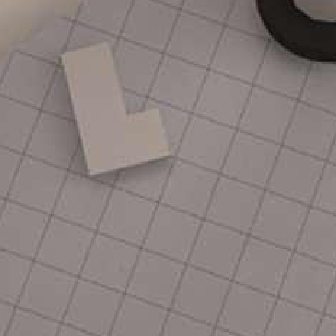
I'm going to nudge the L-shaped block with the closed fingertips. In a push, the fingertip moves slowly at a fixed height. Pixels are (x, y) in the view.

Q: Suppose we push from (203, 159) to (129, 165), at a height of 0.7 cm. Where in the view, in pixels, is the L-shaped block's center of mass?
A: (110, 115)

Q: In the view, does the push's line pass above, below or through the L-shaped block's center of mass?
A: Below it

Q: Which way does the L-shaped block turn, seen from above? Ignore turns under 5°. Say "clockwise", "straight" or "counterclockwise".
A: clockwise
